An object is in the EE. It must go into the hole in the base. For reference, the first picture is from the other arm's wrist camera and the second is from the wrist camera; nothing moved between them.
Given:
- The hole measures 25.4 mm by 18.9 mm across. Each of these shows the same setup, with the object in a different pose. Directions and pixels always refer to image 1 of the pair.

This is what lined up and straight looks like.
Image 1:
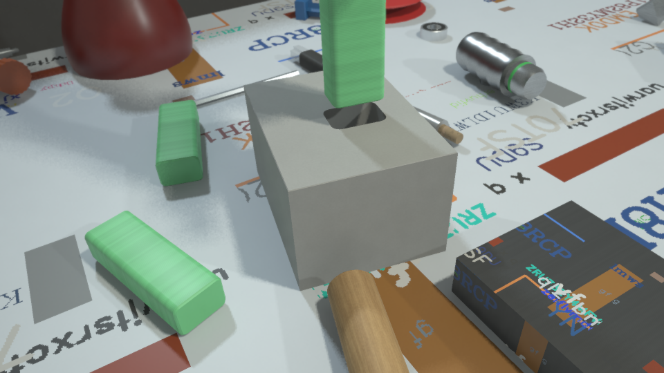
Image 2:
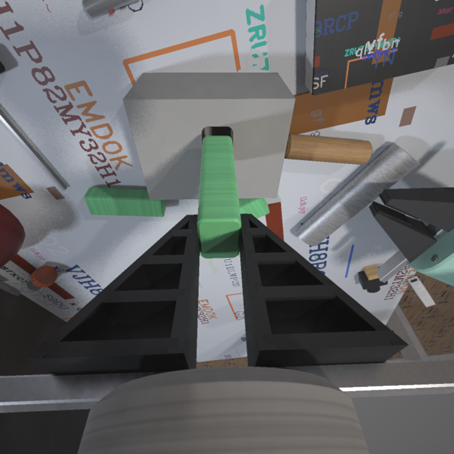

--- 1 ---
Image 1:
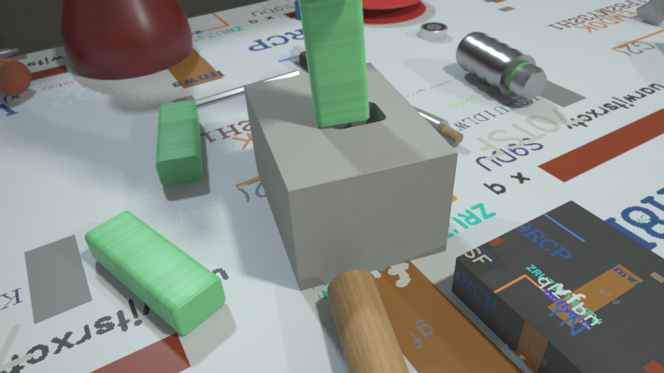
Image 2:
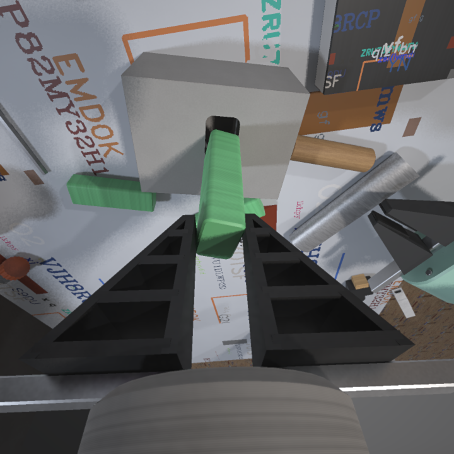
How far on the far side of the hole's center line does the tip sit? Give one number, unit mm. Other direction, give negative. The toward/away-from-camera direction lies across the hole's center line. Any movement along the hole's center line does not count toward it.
-2.1
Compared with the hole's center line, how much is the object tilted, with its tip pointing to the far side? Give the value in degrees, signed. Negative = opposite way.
-1
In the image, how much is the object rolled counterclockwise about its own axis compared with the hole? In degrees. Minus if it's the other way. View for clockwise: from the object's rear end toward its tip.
-10
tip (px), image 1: [341, 116]
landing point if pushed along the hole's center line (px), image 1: [341, 117]
